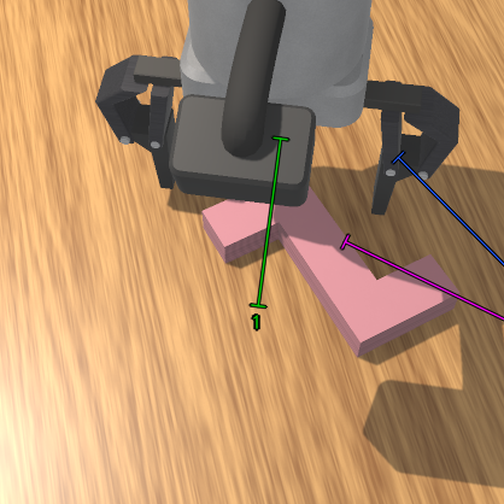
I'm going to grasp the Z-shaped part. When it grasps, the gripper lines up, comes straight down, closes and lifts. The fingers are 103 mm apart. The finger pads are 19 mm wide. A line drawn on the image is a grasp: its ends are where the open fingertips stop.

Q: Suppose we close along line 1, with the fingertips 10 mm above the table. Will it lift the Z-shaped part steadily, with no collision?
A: Yes.
